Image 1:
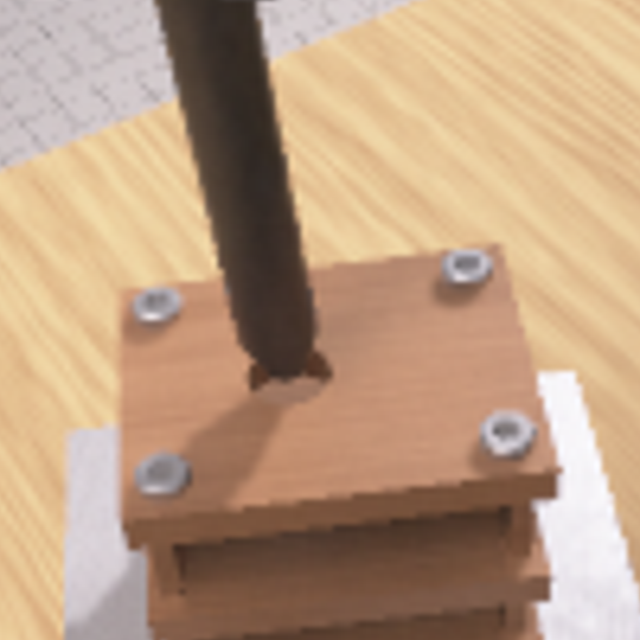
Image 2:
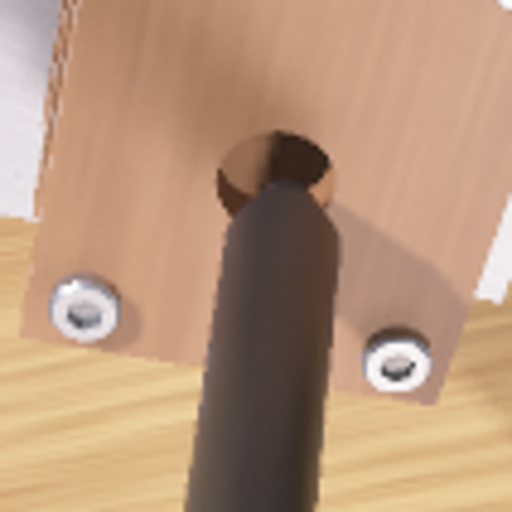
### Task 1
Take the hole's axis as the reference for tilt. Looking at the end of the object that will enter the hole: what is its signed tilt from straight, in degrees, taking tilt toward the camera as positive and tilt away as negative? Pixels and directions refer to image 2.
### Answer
3°
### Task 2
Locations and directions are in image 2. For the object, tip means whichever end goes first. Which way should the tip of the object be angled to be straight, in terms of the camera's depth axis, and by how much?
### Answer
Away from the camera, 3°
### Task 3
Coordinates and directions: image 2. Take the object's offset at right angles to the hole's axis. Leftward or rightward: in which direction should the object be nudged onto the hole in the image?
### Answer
Leftward
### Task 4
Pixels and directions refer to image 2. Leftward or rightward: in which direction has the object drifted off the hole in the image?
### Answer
Rightward
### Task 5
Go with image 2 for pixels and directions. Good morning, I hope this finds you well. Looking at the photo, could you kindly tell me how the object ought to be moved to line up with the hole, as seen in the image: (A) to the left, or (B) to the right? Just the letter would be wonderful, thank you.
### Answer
A
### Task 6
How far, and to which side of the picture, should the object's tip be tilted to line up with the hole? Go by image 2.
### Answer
6° to the left
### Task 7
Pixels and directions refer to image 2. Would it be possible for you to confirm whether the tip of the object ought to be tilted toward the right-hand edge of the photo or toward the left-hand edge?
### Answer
It ought to be tilted toward the left-hand edge.
